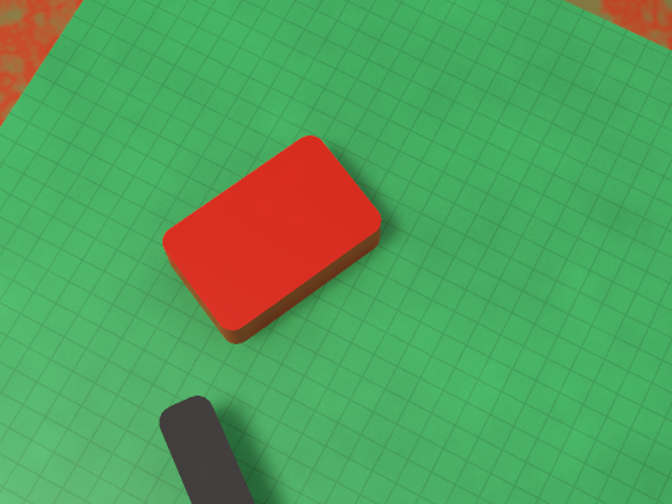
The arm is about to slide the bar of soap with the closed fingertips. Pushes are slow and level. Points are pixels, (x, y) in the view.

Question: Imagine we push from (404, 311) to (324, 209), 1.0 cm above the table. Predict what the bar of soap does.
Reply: It slides, and turns counterclockwise by about 40° (seen from above).
